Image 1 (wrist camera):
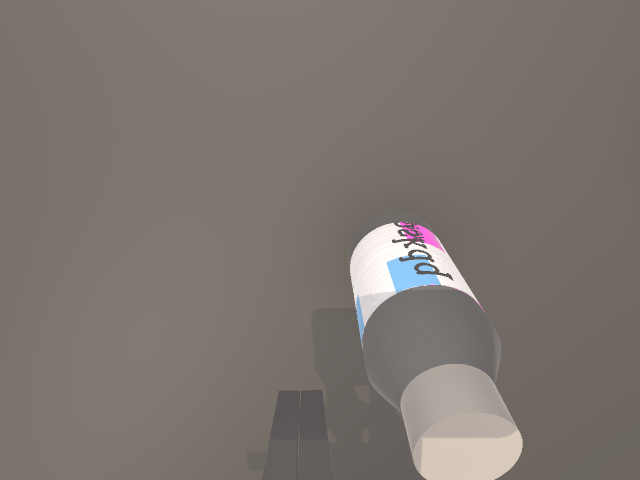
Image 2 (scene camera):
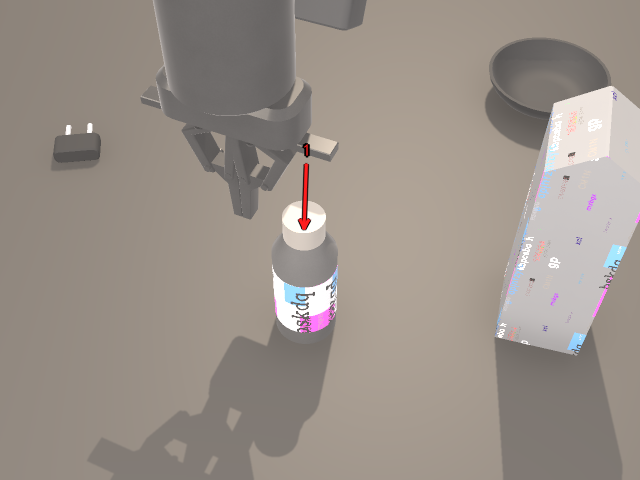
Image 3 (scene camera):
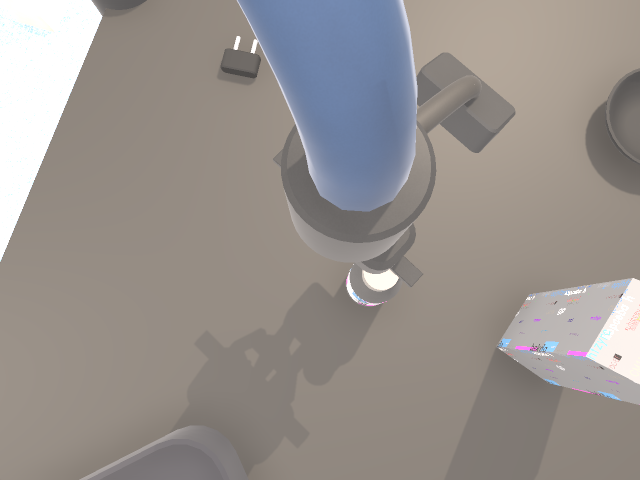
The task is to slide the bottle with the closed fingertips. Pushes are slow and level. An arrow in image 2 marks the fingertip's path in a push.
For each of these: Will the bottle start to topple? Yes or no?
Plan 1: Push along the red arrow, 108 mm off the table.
Yes
